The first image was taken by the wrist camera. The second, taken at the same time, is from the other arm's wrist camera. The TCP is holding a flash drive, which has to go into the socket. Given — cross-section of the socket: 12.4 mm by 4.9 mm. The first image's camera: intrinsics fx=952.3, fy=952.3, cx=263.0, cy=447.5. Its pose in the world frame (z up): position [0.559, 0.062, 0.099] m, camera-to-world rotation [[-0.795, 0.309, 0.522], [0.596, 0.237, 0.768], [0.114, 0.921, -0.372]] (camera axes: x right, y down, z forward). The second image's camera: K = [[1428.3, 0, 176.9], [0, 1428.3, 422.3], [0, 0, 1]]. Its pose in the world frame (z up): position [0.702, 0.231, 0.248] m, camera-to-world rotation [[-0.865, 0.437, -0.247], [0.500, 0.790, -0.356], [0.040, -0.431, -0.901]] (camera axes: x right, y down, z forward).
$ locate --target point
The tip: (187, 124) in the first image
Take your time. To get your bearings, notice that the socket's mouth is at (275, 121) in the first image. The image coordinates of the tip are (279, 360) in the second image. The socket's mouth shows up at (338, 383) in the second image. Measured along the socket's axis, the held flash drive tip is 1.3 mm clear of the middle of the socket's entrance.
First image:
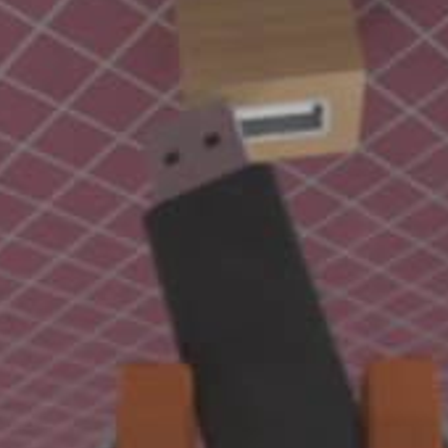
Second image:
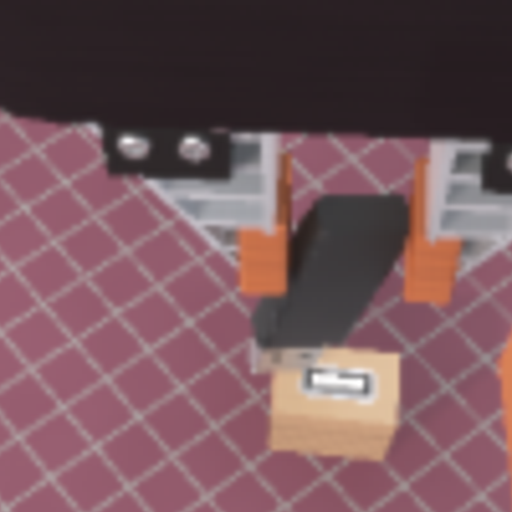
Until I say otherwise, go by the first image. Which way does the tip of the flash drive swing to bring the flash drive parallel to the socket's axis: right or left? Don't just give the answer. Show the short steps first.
Tip at (187, 124)
30 mm back along its center line: (251, 328)
If it were straight, that would be at (209, 336)
The difference has a component of 42.1 px right
At about 8.89 px/mm, that's 42.1 / 8.89 = 4.7 mm
Its tail end leans asin(4.7 / 30) = 9° that way, so its tip points left
=> right

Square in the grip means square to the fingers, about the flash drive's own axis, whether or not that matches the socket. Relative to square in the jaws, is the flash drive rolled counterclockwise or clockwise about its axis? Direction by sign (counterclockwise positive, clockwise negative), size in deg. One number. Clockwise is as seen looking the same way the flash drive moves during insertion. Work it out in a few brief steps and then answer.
Across its tip, its midline runs from (143, 144) to (231, 104)
Square in the fingers, that would run from (140, 135) to (234, 113)
So it's rolled about 15° counterclockwise
=> 15

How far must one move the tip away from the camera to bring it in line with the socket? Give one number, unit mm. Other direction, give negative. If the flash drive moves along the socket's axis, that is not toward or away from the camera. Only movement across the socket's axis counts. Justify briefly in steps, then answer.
The first image: tip at (187, 124), socket at (275, 121)
The second image: tip at (279, 360), socket at (338, 383)
Let g be the gap along the axis, d the offset away from the first image's camera, and s the offset to the right in the first image
s ≈ -11.0 mm
In the first image it looks -1.4 mm out along the axis: 0.76 g + 0.65 d + 0.04 s = -1.4
In the second image it looks 0.8 mm out along the axis: 0.48 g - 0.85 d + 0.22 s = 0.8
Solving: g = 1.3 mm, d = -3.0 mm
=> 3.0

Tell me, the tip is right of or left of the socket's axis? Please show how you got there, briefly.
Tip at (187, 124), socket at (275, 121)
Gap along the axis ≈ 1.3 mm
Pushed straight in, it lands at (186, 116)
Its miss has a component of 87.2 px left
Scale that way ≈ 7.94 px/mm
Offset = 87.2 / 7.94 = 11.0 mm
=> left

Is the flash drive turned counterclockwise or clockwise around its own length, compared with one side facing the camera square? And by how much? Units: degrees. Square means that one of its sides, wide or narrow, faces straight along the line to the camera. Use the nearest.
9° counterclockwise

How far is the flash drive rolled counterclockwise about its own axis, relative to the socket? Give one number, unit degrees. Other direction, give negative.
15

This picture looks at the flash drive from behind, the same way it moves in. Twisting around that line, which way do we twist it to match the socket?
Clockwise.
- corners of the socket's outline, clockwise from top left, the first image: (225, 113), (324, 103), (322, 129), (227, 139)
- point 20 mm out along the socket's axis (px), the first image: (294, 254)
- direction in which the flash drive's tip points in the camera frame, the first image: [-0.27, -0.89, 0.37]
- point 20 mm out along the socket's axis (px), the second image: (355, 329)
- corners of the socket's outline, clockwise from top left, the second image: (305, 367), (372, 374), (371, 398), (304, 391)
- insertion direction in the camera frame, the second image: [-0.04, 0.43, 0.90]
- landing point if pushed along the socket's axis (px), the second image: (279, 364)
